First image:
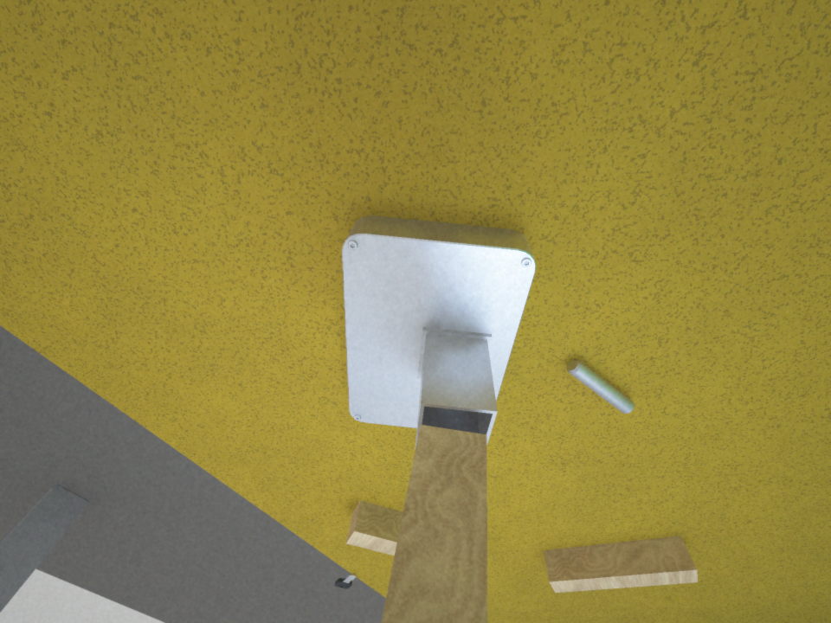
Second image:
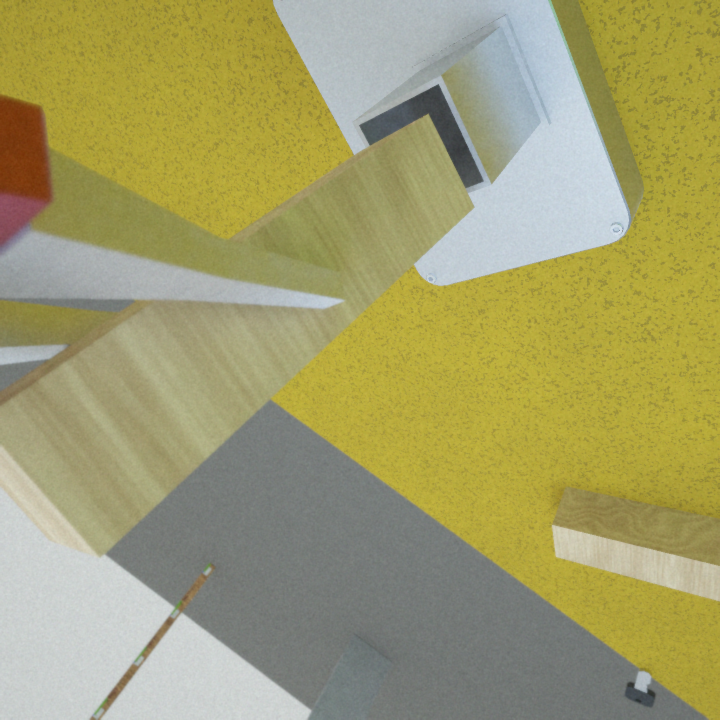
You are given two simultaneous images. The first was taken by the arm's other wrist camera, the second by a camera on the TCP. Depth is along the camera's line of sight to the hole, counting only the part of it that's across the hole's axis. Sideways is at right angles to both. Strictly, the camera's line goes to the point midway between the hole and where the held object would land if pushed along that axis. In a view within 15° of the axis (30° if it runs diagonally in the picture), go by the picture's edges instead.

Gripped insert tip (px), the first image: (450, 451)
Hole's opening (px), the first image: (453, 431)
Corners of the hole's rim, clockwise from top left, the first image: (424, 406), (492, 413), (480, 454), (418, 447)
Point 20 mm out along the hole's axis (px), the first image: (454, 475)
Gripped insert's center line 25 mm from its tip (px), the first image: (444, 509)
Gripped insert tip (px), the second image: (415, 178)
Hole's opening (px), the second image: (420, 152)
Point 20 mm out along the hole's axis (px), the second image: (387, 183)
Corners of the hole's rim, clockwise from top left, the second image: (358, 125), (438, 83), (484, 181), (404, 211)
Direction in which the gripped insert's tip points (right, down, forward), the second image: [0.57, -0.57, 0.59]
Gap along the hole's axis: 6.6 mm
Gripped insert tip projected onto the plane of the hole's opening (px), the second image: (424, 168)
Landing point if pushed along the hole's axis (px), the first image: (450, 437)
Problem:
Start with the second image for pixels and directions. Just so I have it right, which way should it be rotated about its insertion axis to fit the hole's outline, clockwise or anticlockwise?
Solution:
Clockwise
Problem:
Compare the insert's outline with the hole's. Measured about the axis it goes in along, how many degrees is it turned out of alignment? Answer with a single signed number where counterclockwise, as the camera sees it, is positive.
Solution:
+3 degrees
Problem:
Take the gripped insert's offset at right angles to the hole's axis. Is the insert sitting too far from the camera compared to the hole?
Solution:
Yes
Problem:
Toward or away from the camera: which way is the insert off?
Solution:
Away from the camera
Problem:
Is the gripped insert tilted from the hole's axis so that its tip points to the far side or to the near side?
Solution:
Near side
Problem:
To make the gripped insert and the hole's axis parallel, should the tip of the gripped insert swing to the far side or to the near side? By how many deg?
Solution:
Far side, 4°
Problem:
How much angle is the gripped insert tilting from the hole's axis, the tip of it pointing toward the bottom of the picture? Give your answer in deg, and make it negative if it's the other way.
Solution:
5
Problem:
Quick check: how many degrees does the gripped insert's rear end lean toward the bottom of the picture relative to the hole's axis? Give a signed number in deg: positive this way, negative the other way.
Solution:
-5
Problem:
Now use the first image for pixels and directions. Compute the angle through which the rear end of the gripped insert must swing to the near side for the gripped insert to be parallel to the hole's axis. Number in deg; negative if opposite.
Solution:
-4
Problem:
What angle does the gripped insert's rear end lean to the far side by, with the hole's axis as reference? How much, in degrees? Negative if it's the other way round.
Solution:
-4
